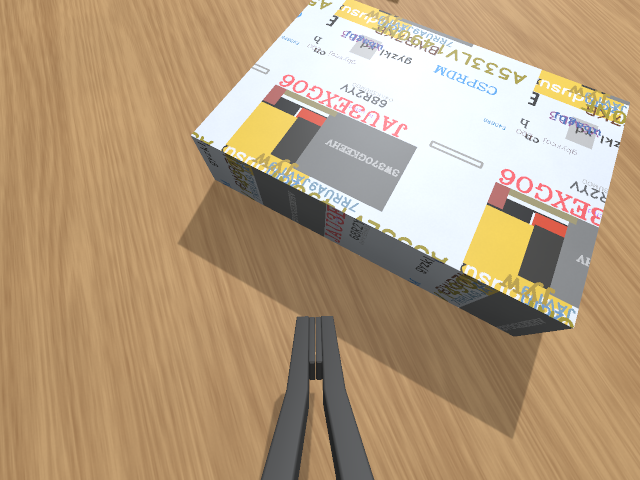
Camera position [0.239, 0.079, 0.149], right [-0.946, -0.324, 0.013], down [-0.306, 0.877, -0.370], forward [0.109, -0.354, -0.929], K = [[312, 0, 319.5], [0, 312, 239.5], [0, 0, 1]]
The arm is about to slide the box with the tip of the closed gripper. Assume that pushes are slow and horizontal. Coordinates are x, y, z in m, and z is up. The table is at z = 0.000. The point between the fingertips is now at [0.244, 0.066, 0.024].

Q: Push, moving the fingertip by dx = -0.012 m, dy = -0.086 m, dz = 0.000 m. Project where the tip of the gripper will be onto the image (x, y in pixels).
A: [398, 159]

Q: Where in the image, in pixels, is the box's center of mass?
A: [407, 143]

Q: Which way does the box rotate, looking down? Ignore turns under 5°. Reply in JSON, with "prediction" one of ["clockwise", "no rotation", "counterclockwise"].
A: {"prediction": "no rotation"}

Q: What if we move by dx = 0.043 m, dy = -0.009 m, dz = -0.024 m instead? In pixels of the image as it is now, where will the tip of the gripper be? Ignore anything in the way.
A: [237, 283]
